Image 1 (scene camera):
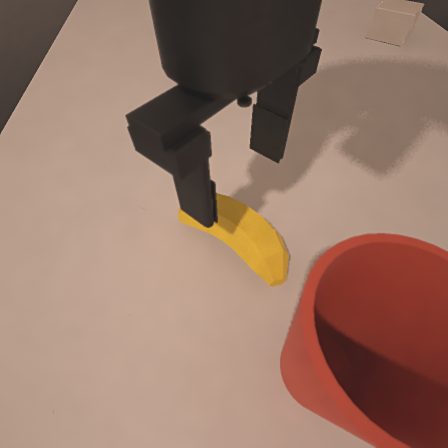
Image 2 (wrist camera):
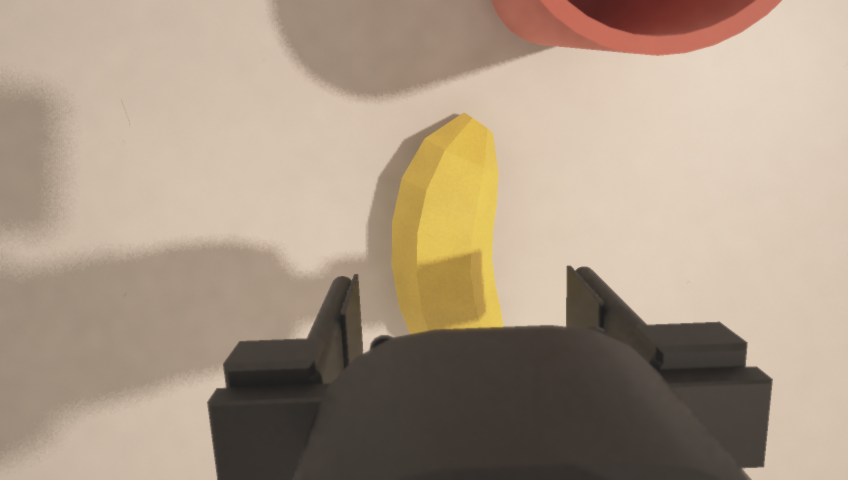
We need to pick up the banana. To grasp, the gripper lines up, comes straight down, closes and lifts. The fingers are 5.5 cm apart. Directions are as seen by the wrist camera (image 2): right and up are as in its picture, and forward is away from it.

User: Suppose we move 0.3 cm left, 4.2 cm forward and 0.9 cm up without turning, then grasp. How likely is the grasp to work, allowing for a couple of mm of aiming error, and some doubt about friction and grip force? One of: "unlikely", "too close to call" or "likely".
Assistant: too close to call

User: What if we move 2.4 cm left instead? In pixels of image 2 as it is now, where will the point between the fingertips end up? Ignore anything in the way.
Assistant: (375, 308)

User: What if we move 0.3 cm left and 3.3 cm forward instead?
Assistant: (446, 297)

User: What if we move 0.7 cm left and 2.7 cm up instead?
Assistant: (436, 208)
